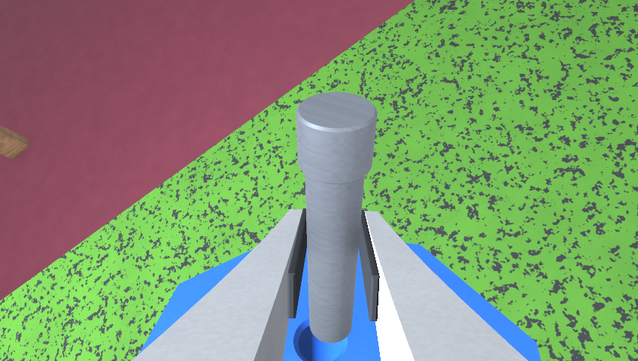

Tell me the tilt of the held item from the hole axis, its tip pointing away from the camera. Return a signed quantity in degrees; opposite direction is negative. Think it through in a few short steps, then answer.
If it were straight, the held item would be seen about 32° from end-on
It's seen about 32° from end-on
Its rear end leans 32 - 32 = 0°
Answer: 0
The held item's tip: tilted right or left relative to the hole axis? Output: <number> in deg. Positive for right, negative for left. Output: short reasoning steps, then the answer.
Tip at (330, 325)
50 mm back along its center line: (334, 196)
If it were straight, that would be at (334, 196)
The difference has a component of 0.0 px right
At about 4.55 px/mm, that's 0.0 / 4.55 = 0.0 mm
Its rear end leans asin(0.0 / 50) = 0° that way
Answer: 0
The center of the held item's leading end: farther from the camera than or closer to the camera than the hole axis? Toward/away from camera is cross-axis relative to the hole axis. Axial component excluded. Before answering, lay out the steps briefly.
Tip at (330, 325), hole at (320, 340)
Gap along the axis ≈ 0.2 mm
Pushed straight in, it lands at (330, 325)
Its miss has a component of 14.9 px farther from the camera
Scale that way ≈ 3.13 px/mm
Offset = 14.9 / 3.13 = 4.8 mm
Answer: Farther
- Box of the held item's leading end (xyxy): [312, 309, 348, 341]
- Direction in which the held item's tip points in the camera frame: [0.00, 0.79, 0.62]
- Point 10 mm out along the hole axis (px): (320, 320)
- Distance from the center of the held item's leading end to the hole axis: 5.6 mm
